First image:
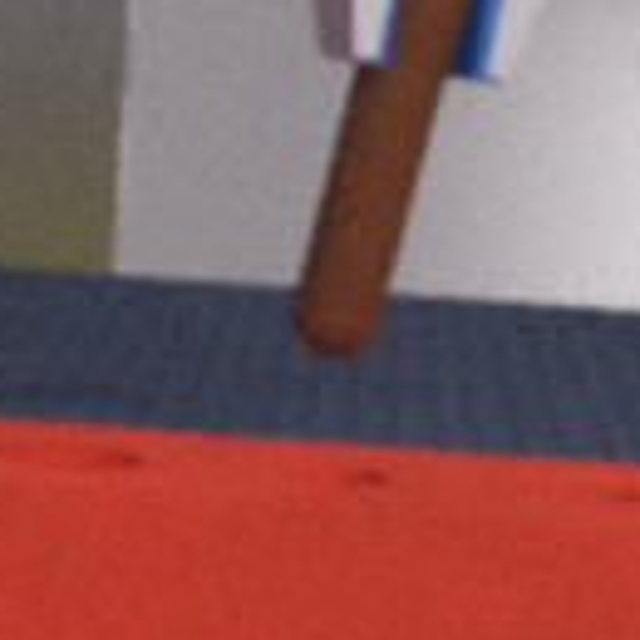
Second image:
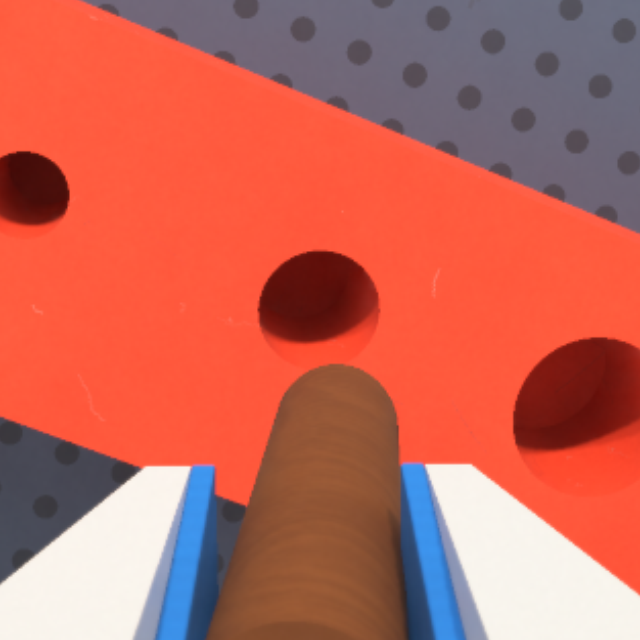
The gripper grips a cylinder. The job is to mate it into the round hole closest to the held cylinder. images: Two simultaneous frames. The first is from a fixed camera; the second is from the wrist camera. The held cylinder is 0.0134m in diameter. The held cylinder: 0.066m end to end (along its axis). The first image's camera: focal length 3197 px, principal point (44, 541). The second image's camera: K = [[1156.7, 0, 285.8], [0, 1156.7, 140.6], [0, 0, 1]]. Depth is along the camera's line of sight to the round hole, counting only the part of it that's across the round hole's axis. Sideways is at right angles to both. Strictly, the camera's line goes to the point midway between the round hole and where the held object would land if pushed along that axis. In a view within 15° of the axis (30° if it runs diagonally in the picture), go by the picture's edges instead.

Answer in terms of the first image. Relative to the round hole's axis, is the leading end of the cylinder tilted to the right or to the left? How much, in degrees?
11° left
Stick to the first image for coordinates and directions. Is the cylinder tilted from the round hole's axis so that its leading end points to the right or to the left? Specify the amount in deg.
11° left
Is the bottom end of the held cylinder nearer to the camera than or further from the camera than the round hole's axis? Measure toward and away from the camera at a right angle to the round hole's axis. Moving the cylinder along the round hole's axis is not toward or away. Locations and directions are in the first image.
Further
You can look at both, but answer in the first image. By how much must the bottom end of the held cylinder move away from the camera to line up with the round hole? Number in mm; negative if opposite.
-6.4
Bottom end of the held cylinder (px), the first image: (324, 356)
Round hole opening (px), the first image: (334, 476)
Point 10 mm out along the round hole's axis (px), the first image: (339, 410)
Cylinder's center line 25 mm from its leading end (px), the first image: (367, 194)
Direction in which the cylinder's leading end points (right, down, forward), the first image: [-0.24, 0.95, 0.22]
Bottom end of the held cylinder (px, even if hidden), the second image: (338, 409)
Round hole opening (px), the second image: (319, 310)
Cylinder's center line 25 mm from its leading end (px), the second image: (329, 485)
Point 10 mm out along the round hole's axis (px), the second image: (329, 332)
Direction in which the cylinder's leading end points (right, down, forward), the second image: [0.08, -0.05, 1.00]
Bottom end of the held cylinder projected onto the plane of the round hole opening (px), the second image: (320, 363)
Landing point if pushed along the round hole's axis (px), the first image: (316, 467)
